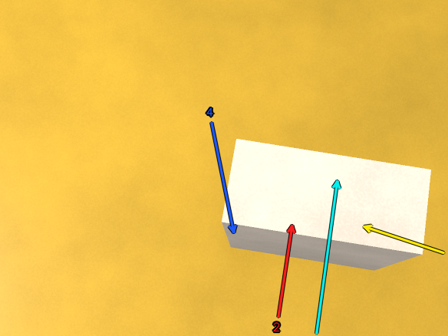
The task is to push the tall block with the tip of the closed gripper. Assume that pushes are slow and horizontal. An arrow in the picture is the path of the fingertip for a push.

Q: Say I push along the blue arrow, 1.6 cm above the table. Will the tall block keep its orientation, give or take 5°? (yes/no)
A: no
